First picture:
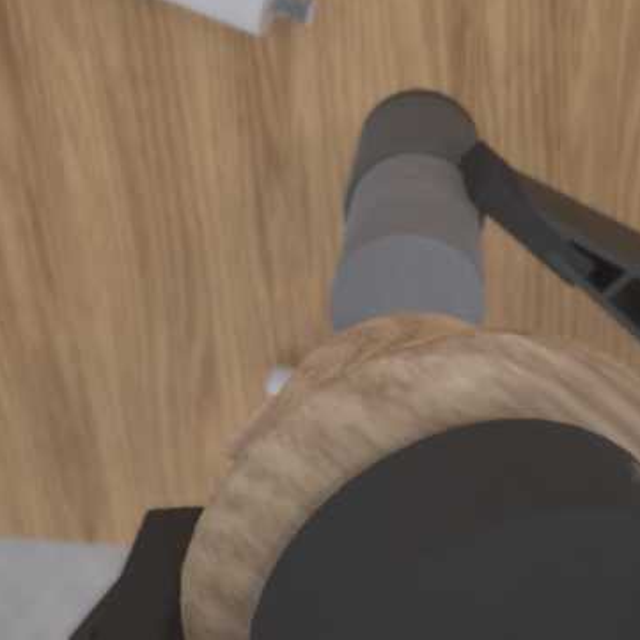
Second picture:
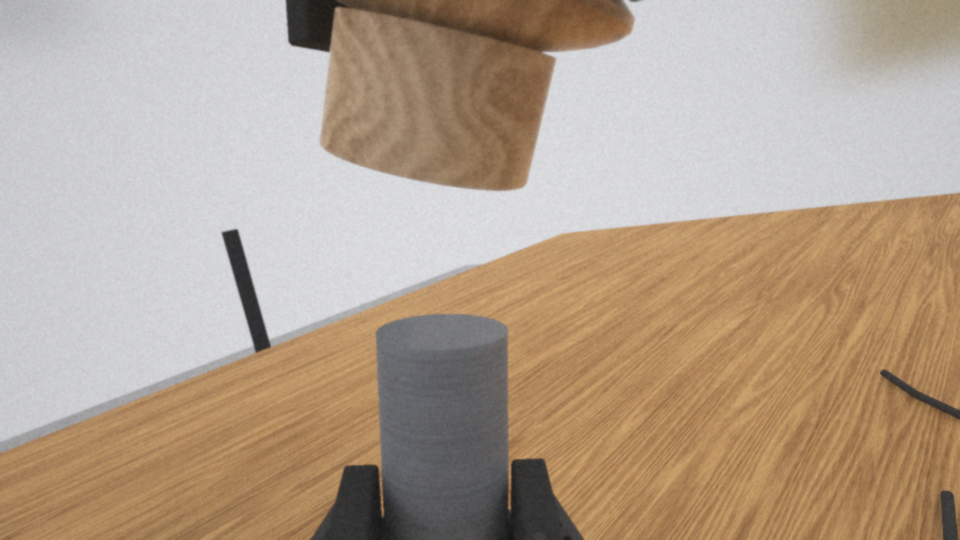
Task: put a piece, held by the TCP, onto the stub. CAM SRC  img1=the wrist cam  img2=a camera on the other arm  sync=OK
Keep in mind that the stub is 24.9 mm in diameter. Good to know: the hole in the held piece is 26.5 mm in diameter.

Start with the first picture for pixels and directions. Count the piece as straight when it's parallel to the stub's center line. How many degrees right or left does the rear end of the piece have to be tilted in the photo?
15° left.

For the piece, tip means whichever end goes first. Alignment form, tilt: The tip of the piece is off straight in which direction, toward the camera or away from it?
The tip is off straight by 3° away from the camera.

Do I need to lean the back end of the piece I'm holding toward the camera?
No.

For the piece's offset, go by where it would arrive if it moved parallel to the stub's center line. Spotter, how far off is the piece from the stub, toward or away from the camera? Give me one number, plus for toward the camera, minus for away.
-3.2 mm

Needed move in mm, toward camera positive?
3.2 mm
